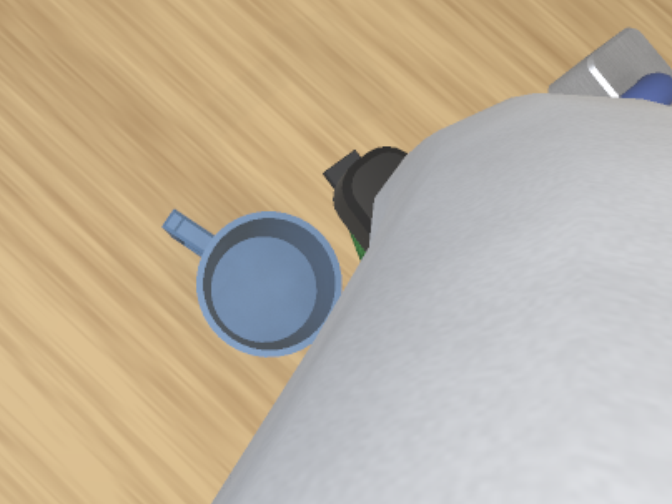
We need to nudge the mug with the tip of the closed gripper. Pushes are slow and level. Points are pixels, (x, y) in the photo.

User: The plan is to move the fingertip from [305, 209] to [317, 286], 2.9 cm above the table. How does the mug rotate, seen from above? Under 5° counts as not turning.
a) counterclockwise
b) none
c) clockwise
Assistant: c
